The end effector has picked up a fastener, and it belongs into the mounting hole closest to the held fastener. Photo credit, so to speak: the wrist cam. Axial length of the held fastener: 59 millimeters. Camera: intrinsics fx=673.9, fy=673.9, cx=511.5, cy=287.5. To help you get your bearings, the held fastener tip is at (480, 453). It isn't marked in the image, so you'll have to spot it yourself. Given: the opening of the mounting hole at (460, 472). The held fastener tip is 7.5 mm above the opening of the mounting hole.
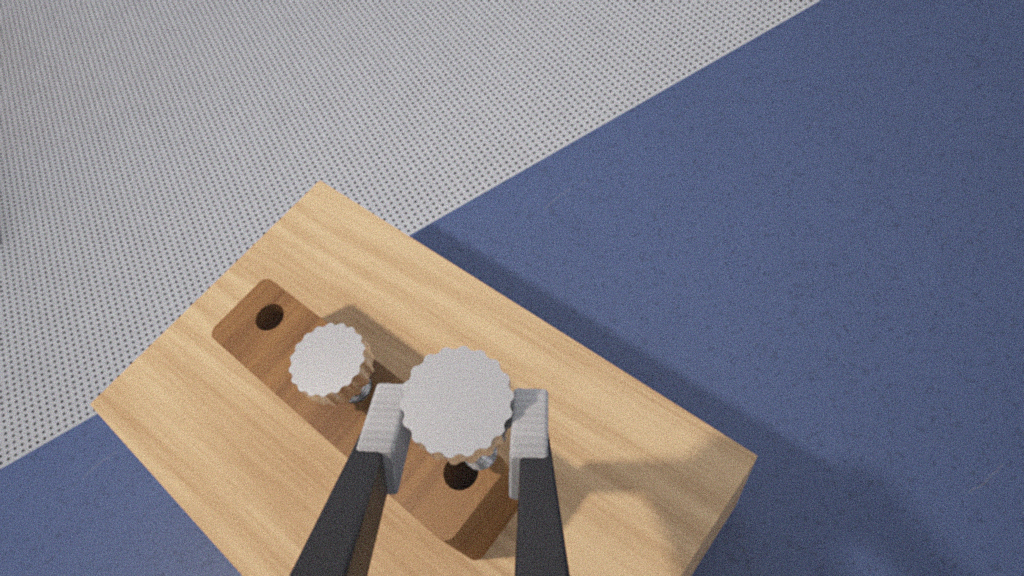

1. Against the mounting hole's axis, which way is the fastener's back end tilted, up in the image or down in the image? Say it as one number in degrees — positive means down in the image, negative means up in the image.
+6
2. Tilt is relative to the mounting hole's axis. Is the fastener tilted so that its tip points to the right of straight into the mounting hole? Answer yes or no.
no
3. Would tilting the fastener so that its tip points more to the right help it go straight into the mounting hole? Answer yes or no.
yes
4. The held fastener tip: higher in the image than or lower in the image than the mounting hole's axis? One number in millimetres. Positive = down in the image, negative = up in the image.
-3.1
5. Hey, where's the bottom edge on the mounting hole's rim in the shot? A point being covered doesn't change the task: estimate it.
(460, 490)
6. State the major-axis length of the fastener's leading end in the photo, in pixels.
34
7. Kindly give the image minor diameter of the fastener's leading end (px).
33
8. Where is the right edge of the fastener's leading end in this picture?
(496, 452)
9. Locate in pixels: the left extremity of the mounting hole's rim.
(443, 472)
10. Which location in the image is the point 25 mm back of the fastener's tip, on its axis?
(472, 434)
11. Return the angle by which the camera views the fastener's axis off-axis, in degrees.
12
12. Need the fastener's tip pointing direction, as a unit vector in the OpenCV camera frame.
[0.04, 0.41, 0.91]
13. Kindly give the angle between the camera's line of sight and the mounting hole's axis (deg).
21
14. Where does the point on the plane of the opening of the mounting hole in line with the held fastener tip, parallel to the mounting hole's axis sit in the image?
(485, 460)
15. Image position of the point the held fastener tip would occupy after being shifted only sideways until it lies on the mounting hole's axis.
(454, 465)
